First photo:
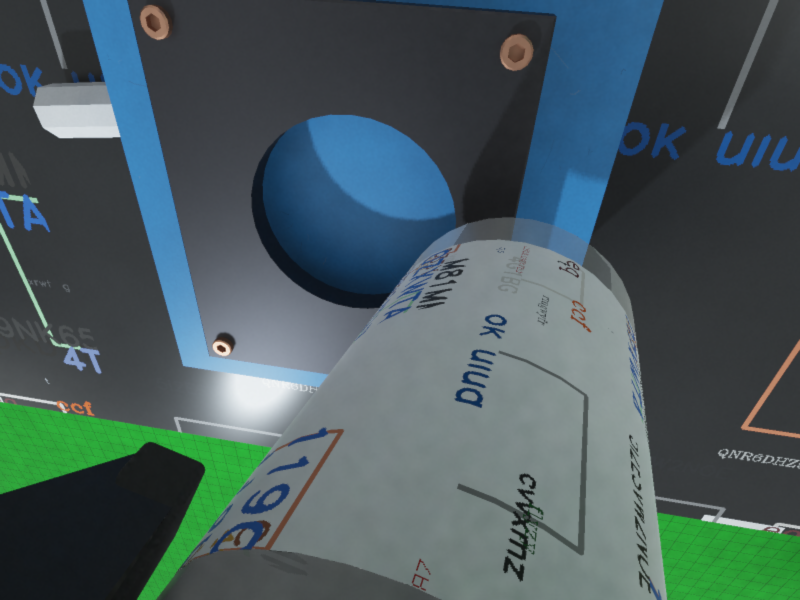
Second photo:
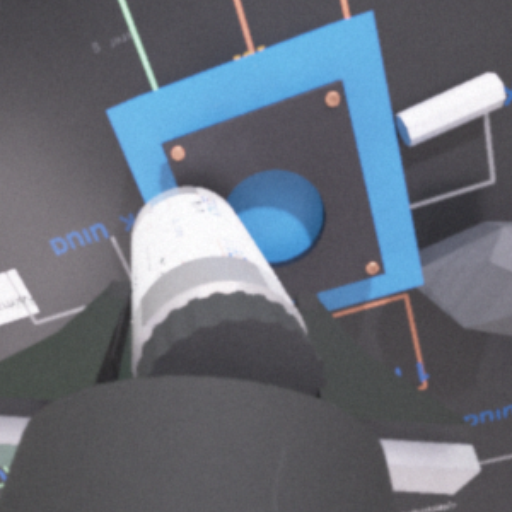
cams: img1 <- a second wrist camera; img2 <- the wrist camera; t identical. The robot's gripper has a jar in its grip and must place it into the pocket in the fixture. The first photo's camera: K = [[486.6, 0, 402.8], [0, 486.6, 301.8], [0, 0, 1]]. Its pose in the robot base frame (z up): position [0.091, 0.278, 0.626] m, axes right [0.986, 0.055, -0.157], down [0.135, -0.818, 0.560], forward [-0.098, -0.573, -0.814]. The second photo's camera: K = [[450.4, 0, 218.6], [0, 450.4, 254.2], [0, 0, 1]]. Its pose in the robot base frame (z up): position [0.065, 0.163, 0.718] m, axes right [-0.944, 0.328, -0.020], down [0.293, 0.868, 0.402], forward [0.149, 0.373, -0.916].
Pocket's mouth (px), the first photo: [351, 223]
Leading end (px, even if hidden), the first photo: [510, 320]
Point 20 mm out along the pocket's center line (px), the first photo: [324, 269]
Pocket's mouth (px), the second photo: [273, 221]
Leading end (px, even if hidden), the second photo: [186, 237]
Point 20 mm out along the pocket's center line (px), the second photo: [278, 238]
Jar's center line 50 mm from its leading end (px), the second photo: [203, 296]
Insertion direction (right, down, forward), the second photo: [0.02, -0.40, 0.92]
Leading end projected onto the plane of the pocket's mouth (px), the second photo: [189, 225]
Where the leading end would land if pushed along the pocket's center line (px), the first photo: [509, 282]

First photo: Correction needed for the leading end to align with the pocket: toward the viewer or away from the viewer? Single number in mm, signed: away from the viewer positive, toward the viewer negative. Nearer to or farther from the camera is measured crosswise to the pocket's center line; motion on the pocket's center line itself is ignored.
-5.7

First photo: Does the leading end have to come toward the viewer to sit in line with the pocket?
Yes

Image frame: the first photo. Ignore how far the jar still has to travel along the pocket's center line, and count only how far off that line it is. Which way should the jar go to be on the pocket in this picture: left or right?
left

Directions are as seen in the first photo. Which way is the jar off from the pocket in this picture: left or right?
right

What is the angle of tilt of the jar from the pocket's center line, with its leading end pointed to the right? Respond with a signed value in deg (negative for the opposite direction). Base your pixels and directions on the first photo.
11

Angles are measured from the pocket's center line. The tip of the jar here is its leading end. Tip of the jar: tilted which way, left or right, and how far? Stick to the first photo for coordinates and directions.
11° to the right

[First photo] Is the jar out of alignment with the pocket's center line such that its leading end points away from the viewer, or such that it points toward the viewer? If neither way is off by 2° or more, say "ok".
Away
